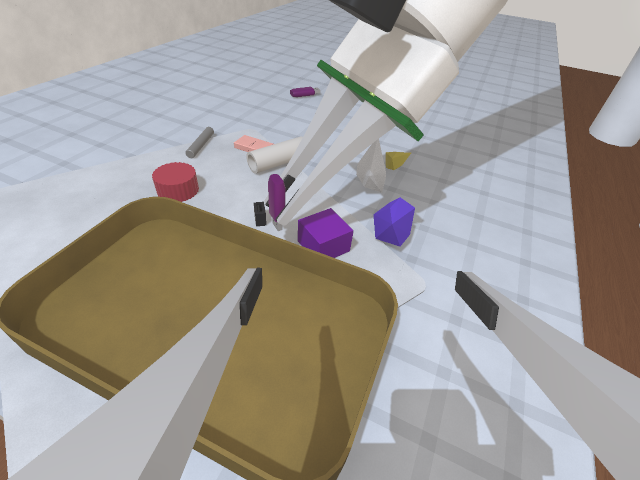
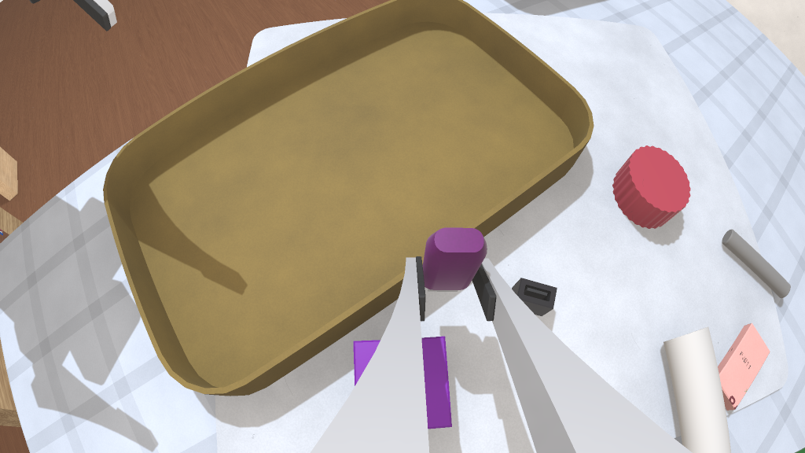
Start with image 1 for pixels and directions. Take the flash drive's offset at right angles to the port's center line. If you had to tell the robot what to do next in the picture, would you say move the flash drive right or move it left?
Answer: I'd say move it left.
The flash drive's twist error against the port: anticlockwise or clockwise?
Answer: The twist error is anticlockwise.
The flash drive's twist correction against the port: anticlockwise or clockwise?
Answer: The twist correction is clockwise.
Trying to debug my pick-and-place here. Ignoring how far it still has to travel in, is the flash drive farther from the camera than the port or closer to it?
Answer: Closer
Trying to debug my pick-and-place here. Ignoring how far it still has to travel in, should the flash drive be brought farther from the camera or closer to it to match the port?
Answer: Farther
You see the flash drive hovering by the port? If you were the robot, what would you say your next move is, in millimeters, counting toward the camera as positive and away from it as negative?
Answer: -40.4 mm
